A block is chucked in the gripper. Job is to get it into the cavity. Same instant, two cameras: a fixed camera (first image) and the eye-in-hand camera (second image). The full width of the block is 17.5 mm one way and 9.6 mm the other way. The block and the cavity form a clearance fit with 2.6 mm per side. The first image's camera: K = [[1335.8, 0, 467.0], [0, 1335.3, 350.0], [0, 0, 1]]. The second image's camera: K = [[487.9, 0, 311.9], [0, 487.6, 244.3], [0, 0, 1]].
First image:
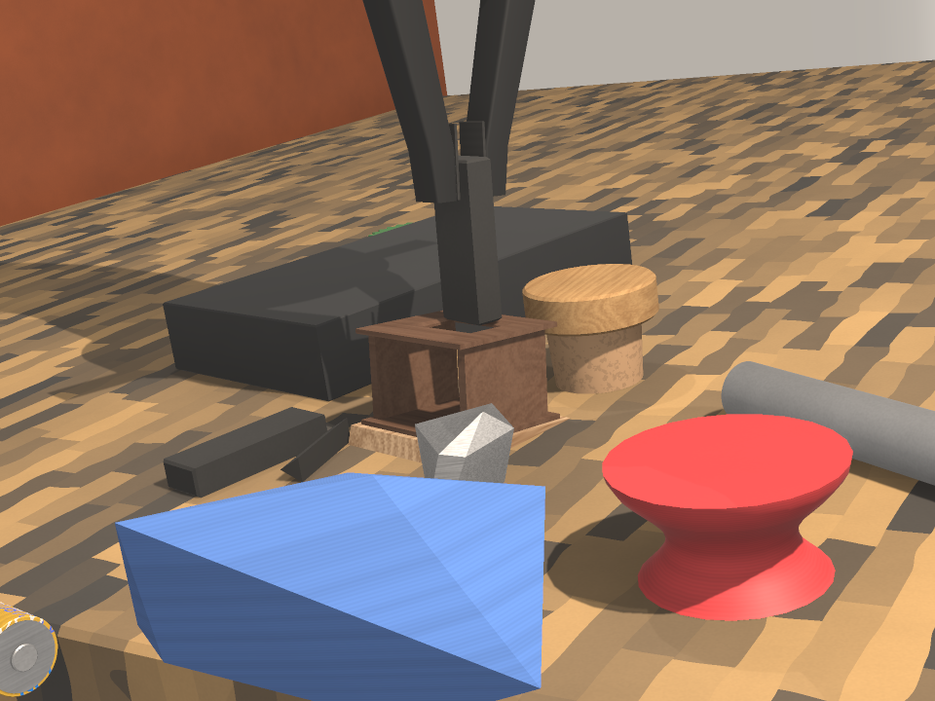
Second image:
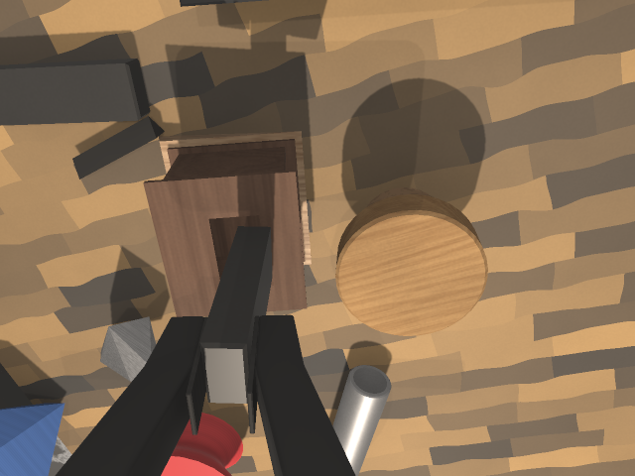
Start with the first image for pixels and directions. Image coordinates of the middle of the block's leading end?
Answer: (472, 319)
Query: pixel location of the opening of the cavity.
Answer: (461, 324)
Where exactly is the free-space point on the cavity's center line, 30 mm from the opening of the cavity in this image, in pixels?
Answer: (457, 230)
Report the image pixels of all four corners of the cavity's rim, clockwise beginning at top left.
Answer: (420, 324), (453, 317), (503, 323), (470, 331)
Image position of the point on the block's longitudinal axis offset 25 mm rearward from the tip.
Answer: (466, 243)
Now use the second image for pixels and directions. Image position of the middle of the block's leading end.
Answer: (256, 250)
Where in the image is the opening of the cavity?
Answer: (238, 251)
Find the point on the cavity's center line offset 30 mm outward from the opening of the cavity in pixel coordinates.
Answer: (227, 311)
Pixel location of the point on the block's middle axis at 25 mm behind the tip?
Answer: (244, 300)
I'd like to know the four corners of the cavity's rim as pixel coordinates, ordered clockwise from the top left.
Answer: (208, 220), (259, 216), (267, 281), (220, 284)
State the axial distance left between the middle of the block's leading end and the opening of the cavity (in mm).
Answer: 0.6
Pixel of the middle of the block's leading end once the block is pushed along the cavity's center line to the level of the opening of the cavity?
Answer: (256, 249)
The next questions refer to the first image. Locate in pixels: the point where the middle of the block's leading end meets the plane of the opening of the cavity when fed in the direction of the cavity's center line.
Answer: (472, 321)
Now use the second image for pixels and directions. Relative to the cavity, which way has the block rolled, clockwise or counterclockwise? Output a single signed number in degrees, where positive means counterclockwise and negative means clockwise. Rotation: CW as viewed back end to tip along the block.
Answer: -4
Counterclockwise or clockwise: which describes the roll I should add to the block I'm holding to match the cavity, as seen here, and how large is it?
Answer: Counterclockwise, 4°.
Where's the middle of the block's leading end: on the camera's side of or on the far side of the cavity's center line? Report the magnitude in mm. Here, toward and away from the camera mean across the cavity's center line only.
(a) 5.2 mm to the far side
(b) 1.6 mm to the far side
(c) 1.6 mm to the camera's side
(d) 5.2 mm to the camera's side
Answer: c
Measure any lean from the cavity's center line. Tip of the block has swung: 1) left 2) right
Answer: 2
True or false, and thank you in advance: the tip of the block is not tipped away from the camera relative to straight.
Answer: True
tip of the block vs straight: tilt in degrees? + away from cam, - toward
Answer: -2°
